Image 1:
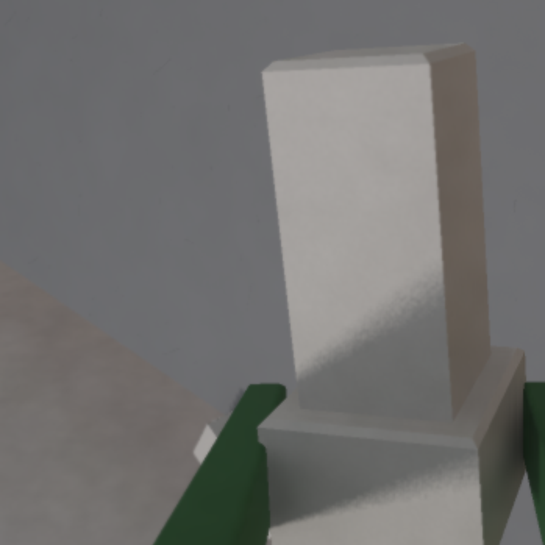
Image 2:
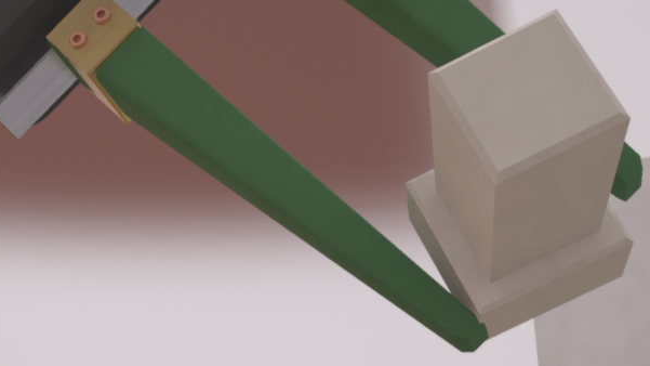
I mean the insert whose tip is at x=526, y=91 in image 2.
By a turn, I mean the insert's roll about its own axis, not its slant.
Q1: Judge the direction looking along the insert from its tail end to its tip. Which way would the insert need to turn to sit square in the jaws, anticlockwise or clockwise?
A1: clockwise

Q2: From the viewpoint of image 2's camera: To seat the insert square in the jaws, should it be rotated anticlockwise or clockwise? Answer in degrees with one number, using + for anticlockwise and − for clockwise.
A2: 19
